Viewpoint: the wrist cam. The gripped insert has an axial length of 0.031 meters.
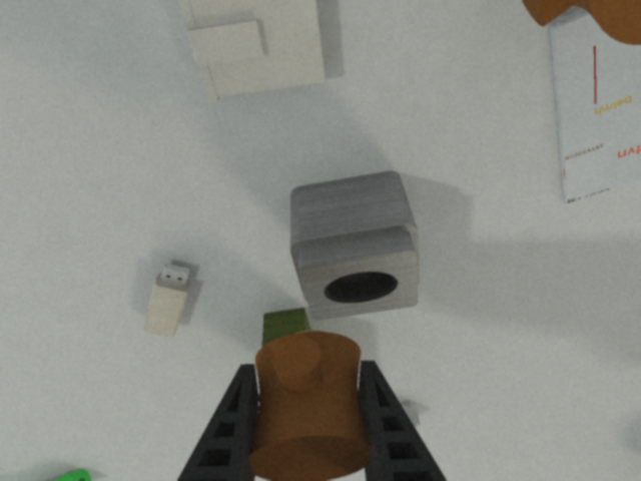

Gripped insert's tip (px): (307, 336)
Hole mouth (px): (360, 287)
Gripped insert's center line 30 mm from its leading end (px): (309, 457)
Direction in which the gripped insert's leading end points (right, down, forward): [-0.04, -0.62, 0.79]
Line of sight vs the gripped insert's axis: 50 degrees
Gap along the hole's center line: 0.009 m
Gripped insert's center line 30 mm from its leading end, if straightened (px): (311, 461)
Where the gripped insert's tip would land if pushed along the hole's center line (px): (306, 308)
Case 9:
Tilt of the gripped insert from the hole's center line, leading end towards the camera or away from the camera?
Away
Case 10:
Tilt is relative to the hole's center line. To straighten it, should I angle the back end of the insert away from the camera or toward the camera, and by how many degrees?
Away from the camera, 4 degrees
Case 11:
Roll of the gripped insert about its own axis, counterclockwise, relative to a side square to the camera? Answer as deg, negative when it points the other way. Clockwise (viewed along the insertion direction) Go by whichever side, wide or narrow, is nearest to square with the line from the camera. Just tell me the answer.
+10
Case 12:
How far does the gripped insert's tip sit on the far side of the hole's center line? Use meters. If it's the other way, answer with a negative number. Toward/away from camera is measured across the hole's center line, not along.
+0.006
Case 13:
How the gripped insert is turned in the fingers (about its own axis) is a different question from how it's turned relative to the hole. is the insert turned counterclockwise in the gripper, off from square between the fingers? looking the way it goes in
yes
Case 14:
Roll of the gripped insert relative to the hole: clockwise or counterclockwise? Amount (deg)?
Clockwise, 1 degree
